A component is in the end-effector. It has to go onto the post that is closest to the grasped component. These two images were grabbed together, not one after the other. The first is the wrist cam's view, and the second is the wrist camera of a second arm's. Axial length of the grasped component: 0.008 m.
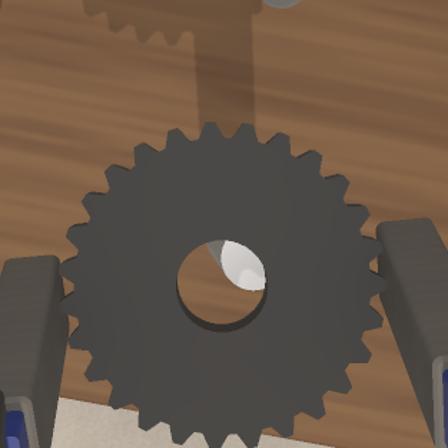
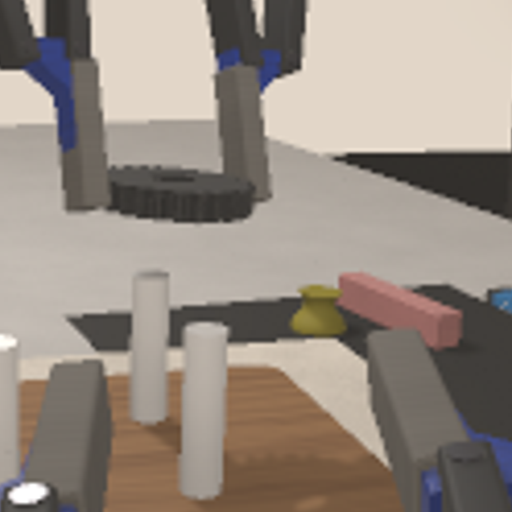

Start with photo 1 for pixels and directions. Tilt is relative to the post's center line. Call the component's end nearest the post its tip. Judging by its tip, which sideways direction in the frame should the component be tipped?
Left
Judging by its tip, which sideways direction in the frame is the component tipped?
Right
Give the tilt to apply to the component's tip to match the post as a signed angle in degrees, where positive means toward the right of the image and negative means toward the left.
-3°
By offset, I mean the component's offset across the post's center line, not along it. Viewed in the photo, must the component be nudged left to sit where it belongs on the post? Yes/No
No
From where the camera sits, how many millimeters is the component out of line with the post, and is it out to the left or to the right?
6.7 mm, to the left
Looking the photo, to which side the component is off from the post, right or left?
Left
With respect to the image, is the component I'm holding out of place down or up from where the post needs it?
down
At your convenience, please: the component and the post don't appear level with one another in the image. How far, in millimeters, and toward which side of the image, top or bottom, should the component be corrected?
Toward the top, 1.6 mm
